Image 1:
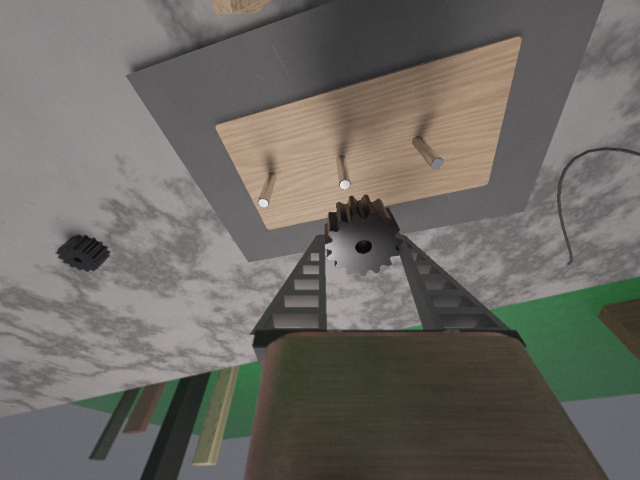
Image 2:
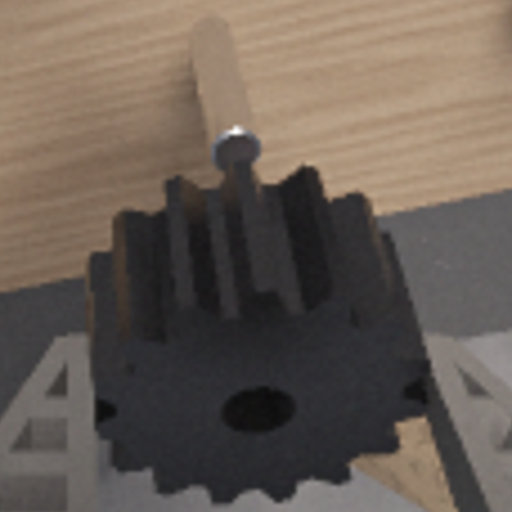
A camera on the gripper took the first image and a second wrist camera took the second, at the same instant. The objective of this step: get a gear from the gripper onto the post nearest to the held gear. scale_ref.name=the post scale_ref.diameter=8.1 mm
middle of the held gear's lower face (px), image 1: (358, 225)
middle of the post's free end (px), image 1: (345, 184)
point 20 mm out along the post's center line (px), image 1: (347, 200)
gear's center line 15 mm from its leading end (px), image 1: (362, 240)
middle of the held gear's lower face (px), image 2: (237, 282)
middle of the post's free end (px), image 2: (236, 153)
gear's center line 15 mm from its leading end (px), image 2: (251, 372)
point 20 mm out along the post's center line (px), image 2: (252, 226)
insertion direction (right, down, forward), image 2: [0.00, -0.66, 0.75]
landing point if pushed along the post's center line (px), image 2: (207, 126)
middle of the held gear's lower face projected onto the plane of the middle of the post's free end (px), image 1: (351, 191)

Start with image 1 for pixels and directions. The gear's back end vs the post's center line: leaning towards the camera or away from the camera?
towards

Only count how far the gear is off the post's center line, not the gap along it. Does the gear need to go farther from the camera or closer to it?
Closer to the camera, by 5.8 mm.

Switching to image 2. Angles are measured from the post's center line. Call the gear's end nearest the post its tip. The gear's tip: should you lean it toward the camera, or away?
away

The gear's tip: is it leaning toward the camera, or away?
toward
